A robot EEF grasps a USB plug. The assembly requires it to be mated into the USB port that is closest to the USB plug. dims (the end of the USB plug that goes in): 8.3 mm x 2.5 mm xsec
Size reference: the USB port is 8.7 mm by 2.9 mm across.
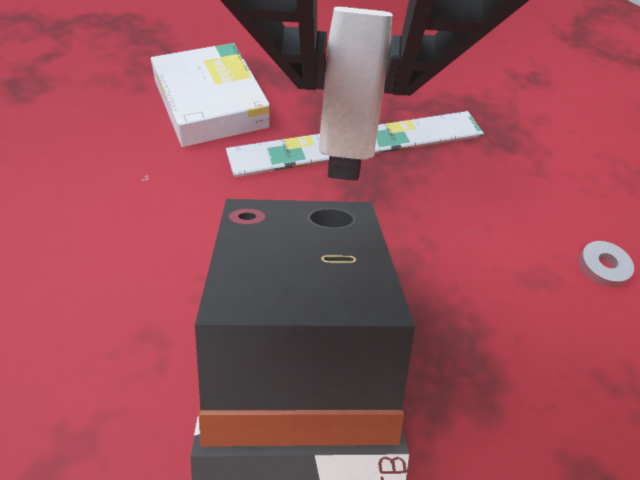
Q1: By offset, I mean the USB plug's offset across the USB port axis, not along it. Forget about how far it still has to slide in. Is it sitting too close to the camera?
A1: Yes
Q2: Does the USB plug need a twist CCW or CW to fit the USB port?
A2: It needs a 6.1° twist CCW.
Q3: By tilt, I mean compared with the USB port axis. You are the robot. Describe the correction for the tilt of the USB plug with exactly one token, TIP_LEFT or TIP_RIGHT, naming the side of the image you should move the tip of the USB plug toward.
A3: TIP_RIGHT
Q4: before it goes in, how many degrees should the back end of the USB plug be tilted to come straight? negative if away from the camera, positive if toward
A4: -2.8°
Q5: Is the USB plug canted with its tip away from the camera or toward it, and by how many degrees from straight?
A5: Tip away from the camera, 2.8°
